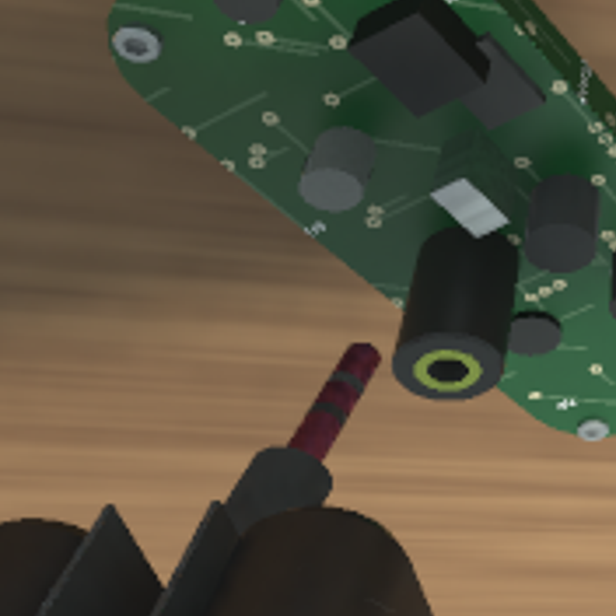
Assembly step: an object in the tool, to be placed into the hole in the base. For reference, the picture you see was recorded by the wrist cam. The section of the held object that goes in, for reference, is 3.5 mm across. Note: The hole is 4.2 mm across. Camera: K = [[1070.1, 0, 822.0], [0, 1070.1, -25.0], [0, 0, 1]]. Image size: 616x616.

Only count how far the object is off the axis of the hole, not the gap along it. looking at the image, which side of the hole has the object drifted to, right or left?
left
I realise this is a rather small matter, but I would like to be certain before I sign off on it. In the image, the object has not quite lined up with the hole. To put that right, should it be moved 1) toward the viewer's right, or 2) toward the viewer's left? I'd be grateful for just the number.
1
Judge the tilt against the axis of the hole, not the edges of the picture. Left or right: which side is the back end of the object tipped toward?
Left
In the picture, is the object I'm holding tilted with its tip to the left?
No
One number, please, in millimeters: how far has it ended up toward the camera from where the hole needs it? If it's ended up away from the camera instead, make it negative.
+4.3 mm
